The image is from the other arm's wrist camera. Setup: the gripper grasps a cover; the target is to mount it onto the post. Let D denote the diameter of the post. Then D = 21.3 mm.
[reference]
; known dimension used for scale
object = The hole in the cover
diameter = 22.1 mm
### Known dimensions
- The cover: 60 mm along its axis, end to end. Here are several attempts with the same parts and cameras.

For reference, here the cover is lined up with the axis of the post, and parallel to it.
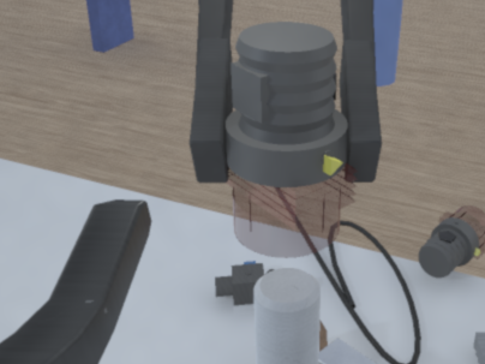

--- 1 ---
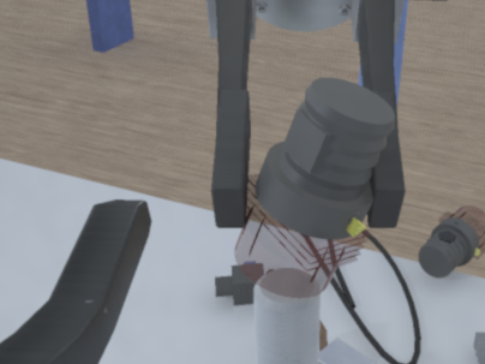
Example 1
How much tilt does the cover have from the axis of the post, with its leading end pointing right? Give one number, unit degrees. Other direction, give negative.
-19
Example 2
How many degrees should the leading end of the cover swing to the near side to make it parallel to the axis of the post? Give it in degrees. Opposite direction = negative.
2
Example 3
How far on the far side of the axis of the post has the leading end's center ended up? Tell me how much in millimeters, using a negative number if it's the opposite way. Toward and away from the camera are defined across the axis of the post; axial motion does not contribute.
1.6
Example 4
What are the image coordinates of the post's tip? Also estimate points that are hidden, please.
(287, 284)
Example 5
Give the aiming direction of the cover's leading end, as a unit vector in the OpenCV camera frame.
[-0.37, 0.82, 0.44]

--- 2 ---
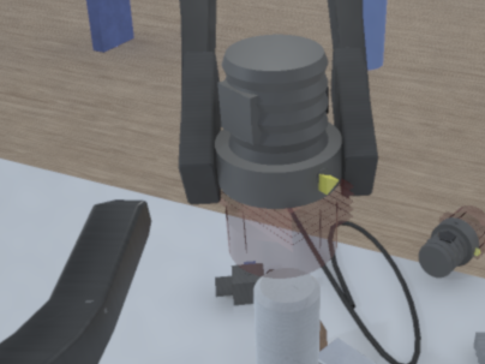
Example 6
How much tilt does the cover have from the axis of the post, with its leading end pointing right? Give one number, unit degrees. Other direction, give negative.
2
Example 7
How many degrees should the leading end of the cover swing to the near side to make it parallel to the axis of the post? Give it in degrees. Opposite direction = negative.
2
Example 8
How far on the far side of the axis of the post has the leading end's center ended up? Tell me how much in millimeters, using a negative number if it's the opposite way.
-7.2
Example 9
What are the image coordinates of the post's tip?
(287, 284)
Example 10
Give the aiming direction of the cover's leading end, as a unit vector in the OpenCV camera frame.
[-0.01, 0.87, 0.50]
